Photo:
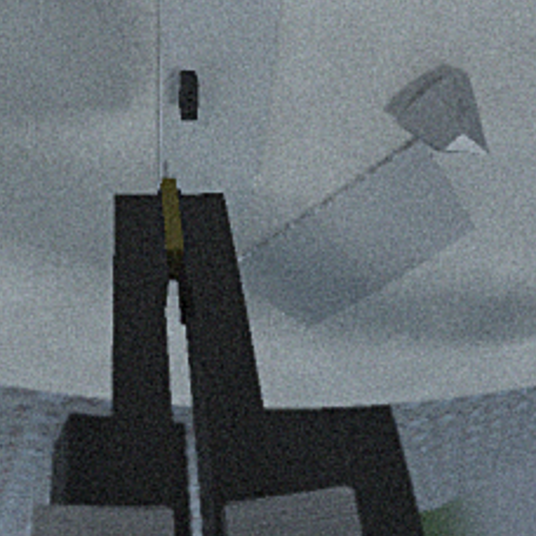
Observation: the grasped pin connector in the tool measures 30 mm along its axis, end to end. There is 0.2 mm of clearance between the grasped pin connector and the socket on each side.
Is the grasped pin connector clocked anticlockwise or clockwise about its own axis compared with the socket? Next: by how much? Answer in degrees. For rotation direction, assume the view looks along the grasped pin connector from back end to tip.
2° clockwise
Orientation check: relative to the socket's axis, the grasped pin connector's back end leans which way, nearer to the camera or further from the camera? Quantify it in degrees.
0°
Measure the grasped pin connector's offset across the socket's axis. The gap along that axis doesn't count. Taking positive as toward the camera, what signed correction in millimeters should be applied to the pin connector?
+2.2 mm
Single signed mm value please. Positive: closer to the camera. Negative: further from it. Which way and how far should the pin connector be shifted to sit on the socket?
2.2
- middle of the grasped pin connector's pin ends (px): (164, 174)
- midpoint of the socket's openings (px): (190, 104)
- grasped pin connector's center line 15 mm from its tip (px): (168, 216)
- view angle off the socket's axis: 34°
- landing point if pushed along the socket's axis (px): (159, 114)
